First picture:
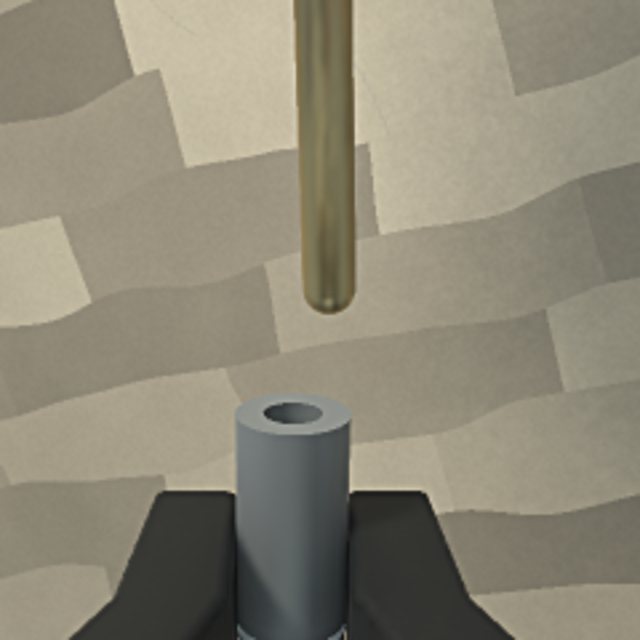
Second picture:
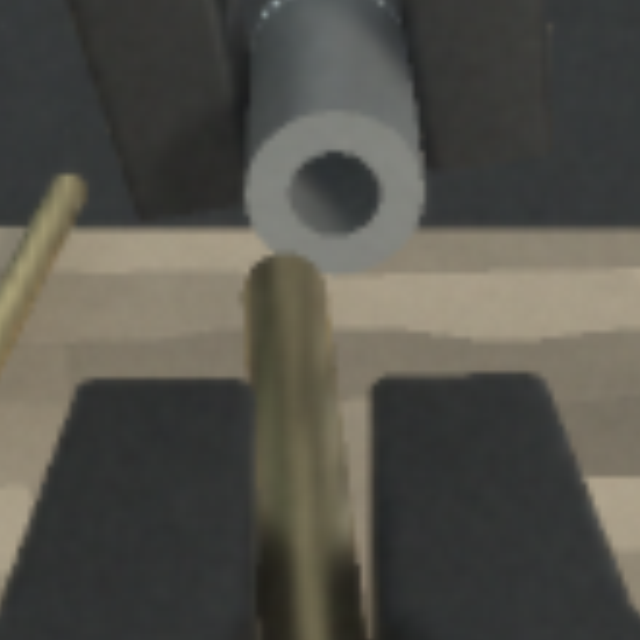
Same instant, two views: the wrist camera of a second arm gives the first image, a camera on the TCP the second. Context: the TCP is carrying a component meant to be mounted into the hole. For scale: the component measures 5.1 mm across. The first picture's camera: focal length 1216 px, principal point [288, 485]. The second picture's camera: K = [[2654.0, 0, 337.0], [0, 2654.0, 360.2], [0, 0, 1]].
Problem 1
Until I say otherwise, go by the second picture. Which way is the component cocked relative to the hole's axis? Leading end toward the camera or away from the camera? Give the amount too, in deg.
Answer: Away, 2 degrees
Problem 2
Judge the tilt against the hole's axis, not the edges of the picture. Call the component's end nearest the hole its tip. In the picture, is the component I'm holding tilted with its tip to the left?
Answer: Yes
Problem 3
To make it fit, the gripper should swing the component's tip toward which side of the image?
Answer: Right
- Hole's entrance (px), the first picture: [293, 413]
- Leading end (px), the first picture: [329, 313]
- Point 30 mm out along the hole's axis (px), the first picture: [296, 97]
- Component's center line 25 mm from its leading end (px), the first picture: [324, 37]
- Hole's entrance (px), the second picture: [334, 194]
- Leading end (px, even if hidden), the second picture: [283, 278]
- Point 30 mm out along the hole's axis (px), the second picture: [342, 419]
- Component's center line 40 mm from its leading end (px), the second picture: [311, 614]
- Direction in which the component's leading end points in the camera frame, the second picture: [-0.05, -0.43, 0.90]
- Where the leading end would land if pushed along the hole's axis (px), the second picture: [284, 209]
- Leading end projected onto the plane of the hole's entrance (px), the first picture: [327, 411]
